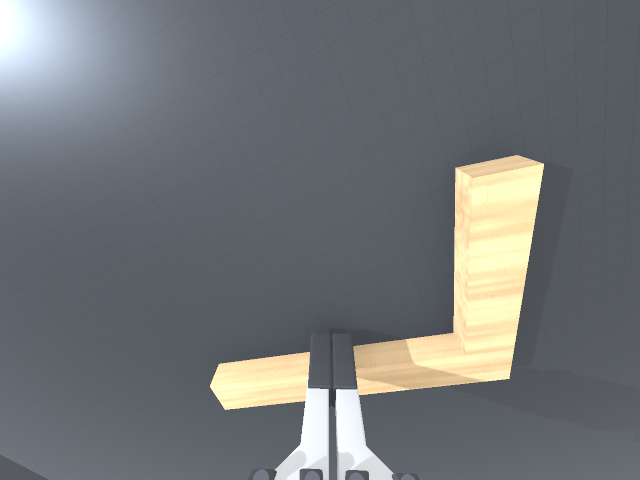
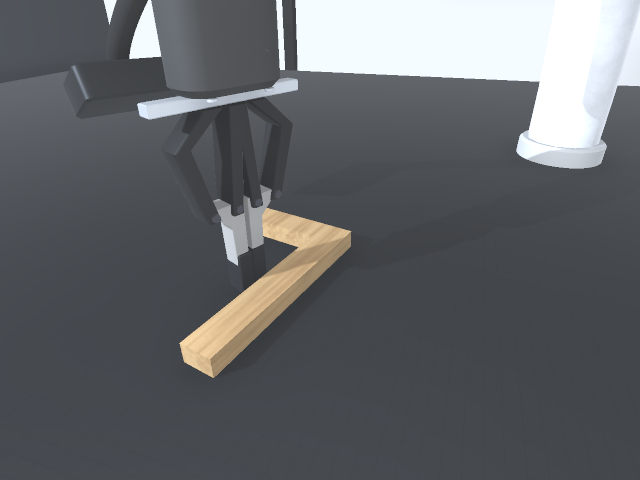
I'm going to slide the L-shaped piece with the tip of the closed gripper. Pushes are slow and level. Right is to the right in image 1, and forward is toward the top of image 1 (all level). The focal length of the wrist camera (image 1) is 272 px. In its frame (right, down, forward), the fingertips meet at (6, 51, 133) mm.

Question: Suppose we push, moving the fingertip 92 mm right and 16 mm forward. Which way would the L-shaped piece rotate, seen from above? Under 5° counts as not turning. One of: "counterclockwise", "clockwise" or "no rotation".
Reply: no rotation
